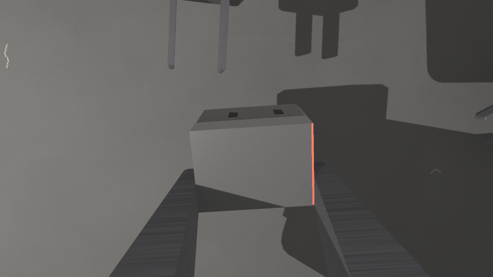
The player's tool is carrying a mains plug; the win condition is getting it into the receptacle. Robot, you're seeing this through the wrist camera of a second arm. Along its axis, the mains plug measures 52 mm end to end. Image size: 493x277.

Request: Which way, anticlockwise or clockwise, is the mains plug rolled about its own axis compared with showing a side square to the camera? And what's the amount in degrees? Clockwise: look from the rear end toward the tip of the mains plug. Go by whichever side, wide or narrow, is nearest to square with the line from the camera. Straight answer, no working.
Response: anticlockwise, 3°

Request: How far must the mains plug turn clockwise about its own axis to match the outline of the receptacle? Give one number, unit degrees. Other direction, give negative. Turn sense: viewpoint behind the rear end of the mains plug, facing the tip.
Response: 11

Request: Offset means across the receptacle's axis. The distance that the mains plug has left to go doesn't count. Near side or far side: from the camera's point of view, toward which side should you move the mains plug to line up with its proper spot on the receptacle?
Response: Far side

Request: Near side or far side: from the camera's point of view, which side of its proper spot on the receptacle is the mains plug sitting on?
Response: Near side

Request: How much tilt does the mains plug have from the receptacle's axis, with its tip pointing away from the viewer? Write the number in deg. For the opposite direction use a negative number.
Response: -11

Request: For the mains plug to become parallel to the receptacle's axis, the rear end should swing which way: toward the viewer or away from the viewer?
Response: toward

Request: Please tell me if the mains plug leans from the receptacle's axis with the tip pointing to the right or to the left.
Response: left

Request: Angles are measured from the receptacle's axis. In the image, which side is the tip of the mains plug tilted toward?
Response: Left
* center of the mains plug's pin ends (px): [196, 70]
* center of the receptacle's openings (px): [255, 113]
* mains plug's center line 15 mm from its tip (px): [199, 9]
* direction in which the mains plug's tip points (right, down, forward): [-0.05, 1.00, 0.07]
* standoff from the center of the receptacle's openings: 13 mm
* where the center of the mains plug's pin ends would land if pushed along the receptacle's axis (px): [201, 121]
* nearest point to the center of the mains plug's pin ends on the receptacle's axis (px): [252, 64]
